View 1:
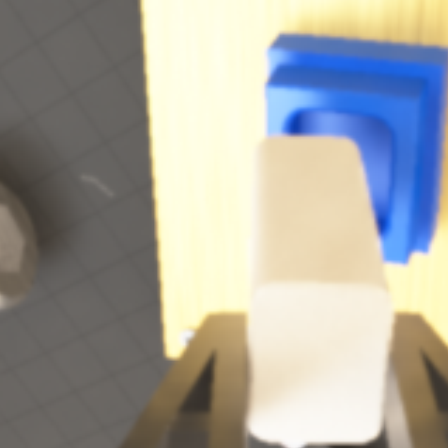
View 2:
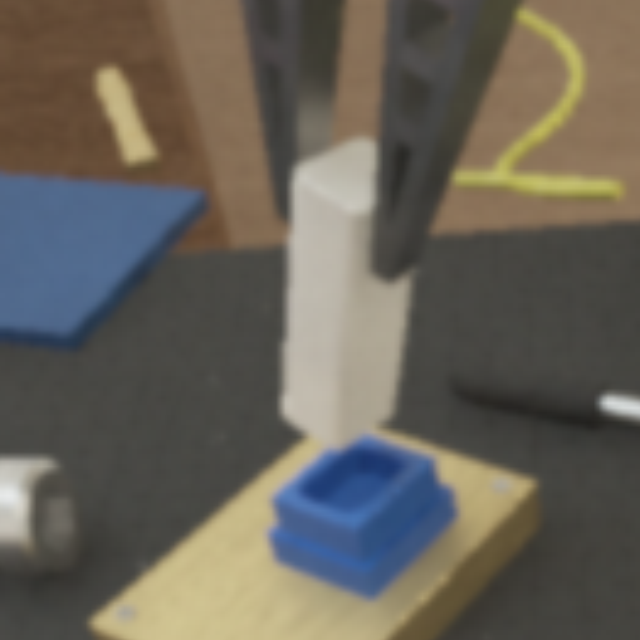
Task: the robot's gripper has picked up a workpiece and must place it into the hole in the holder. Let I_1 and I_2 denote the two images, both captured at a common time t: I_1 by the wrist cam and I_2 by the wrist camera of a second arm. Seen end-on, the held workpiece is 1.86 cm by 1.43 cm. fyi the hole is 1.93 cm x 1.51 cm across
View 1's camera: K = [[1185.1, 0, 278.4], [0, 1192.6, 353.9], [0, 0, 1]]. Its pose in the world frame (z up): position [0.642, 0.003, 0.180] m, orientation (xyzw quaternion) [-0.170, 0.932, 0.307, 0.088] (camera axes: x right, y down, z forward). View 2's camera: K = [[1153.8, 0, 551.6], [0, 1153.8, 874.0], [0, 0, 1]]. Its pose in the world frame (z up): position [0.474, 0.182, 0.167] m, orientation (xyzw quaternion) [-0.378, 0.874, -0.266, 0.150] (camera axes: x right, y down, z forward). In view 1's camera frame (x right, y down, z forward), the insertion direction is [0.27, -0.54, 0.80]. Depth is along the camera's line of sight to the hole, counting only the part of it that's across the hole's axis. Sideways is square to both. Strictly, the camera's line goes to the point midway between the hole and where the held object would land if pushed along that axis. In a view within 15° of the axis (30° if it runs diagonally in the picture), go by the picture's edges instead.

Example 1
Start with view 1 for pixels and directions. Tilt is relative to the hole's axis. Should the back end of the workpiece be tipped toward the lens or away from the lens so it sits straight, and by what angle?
Away from the lens, 12°
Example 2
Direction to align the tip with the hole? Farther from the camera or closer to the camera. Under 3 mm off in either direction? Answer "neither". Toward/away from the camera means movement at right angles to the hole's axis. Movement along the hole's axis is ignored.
neither
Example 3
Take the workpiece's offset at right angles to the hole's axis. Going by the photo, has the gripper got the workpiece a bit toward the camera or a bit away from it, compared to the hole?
A bit toward the camera, 0.9 mm.
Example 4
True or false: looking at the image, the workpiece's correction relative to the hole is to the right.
True
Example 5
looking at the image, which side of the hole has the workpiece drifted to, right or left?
left
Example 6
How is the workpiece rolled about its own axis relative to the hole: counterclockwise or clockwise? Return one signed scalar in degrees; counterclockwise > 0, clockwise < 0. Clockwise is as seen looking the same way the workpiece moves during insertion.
-2
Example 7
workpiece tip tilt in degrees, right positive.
-12
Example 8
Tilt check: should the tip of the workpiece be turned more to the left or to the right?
right
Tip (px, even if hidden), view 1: (303, 200)
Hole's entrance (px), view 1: (337, 178)
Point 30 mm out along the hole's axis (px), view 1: (282, 281)
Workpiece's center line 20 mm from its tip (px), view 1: (309, 262)
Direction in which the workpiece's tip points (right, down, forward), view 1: [-0.02, -0.48, 0.88]
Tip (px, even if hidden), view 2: (338, 413)
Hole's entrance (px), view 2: (353, 475)
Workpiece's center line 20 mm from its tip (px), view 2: (347, 319)
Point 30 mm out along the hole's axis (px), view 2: (319, 330)
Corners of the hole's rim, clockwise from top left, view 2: (293, 491), (352, 439), (411, 459), (353, 513)
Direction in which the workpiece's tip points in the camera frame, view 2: [-0.23, 0.51, 0.83]
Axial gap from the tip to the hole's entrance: 11.9 mm
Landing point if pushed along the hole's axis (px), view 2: (351, 467)
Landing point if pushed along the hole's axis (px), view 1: (324, 164)
